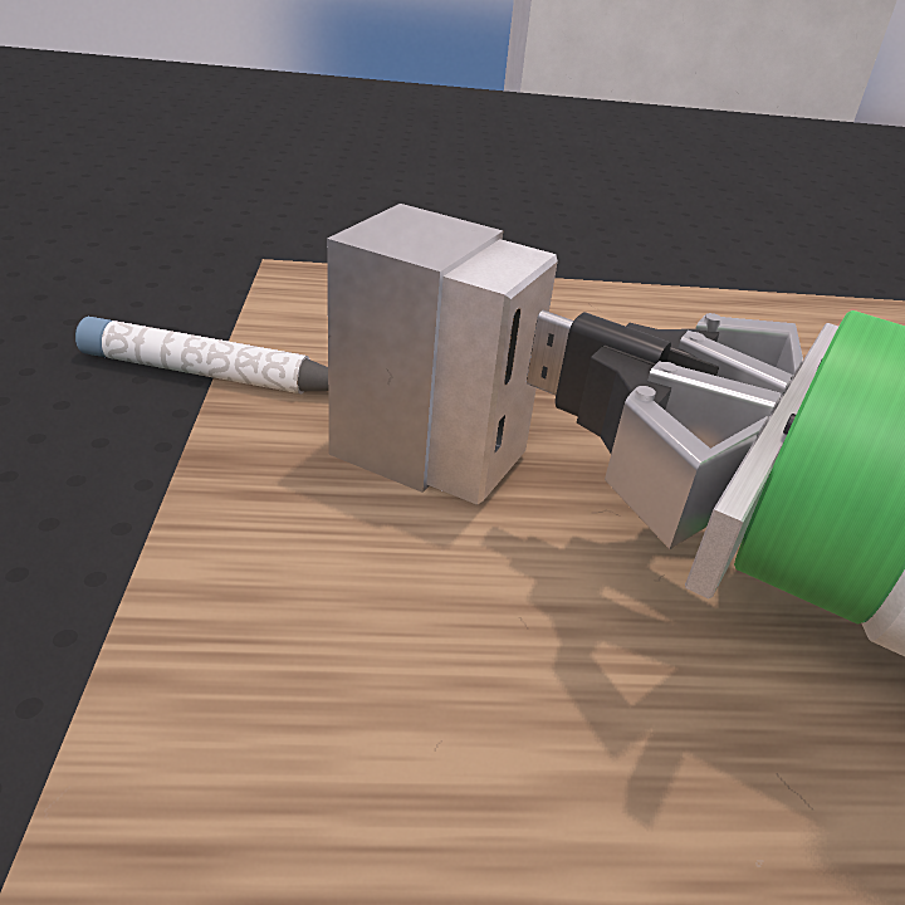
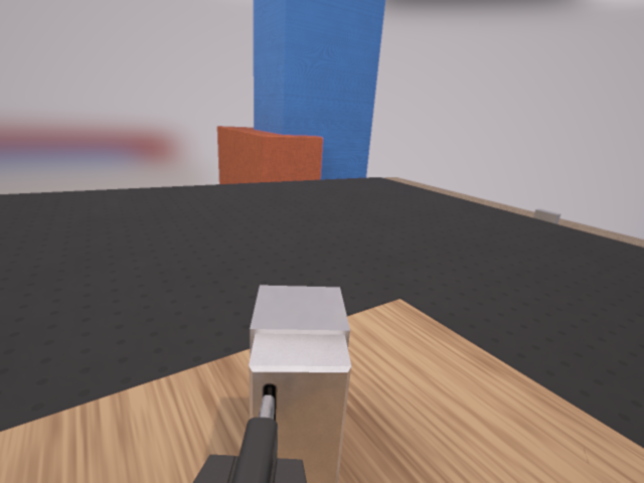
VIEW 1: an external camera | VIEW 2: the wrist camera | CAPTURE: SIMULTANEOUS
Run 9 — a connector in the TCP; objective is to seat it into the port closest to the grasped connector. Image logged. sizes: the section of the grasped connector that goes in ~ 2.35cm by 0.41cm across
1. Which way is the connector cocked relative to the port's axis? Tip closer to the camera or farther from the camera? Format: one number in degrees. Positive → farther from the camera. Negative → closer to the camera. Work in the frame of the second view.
-1
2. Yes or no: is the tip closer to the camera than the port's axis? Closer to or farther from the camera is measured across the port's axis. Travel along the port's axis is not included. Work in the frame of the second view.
yes
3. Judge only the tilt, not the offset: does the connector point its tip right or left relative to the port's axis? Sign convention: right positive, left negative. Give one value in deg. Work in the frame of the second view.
4
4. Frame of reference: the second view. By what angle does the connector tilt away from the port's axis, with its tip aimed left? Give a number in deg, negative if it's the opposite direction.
-4
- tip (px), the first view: (534, 347)
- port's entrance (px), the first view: (512, 347)
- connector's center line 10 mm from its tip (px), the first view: (566, 359)
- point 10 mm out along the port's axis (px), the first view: (544, 357)
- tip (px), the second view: (268, 420)
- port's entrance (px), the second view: (269, 409)
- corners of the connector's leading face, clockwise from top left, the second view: (262, 394), (274, 395), (273, 444), (262, 444)
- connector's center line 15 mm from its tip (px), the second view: (260, 462)
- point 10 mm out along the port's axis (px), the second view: (267, 433)
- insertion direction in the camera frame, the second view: [-0.06, -0.35, 0.94]
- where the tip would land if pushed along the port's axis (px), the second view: (269, 405)
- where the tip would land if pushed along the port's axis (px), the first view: (513, 341)
